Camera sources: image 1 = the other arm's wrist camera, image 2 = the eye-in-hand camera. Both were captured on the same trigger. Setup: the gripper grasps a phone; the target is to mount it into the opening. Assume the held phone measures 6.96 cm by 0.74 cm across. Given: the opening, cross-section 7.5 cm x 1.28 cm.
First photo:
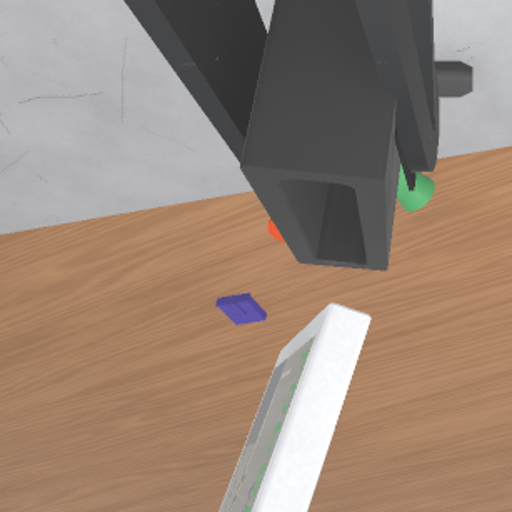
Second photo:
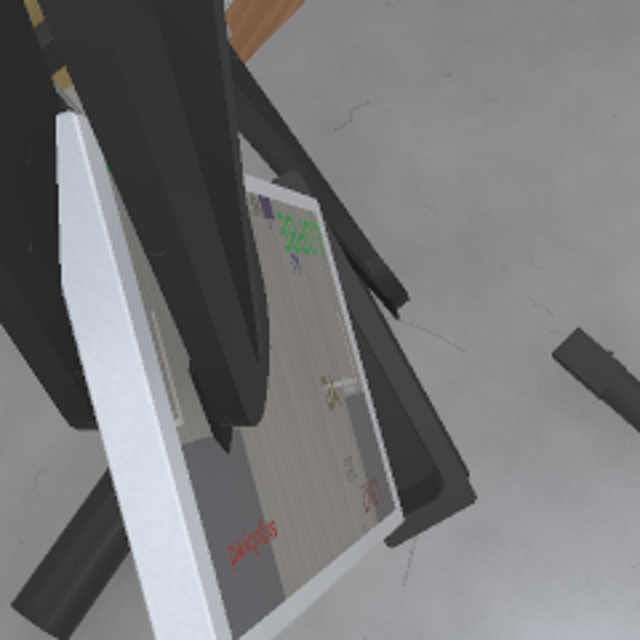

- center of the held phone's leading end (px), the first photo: (318, 335)
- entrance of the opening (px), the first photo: (331, 231)
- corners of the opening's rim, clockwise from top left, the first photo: (276, 177), (353, 185), (367, 265), (317, 261)
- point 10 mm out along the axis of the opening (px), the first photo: (324, 278)
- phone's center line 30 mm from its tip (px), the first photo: (259, 496)
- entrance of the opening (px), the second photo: (343, 359)
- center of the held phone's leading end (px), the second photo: (344, 364)
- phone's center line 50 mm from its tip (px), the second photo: (272, 376)
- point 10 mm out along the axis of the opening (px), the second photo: (341, 361)
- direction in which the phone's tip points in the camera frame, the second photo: [0.18, -0.02, 0.98]
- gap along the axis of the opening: 21 mm
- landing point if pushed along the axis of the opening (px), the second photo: (346, 360)
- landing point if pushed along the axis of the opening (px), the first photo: (334, 232)
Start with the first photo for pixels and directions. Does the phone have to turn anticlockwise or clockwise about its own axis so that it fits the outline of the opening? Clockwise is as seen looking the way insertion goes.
anticlockwise
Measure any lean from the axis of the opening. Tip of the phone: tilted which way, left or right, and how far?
11.6° to the right
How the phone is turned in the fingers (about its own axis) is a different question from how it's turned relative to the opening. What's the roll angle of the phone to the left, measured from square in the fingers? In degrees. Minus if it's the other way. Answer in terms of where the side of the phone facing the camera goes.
13.9
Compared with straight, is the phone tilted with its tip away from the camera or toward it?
It's tilted with its tip away from the camera.
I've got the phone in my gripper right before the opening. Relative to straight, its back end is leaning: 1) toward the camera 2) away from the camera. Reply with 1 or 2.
1
